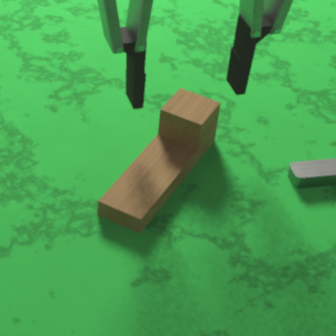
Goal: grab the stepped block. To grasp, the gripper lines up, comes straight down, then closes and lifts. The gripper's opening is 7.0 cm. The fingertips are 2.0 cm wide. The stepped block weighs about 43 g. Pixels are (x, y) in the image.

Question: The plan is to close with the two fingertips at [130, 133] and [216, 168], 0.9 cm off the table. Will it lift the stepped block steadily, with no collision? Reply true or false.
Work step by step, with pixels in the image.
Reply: Way in: clear.
The fingers overlap it by 2.6 cm from their tips.
Width at the pads: 3.2 cm
Once gripped, the pads press on it head-on.
Weight: about 43 g
Center of mass: [169, 152], 1.1 cm horizontally from the middle of where it's gripped
The pads can hold that.
Answer: true
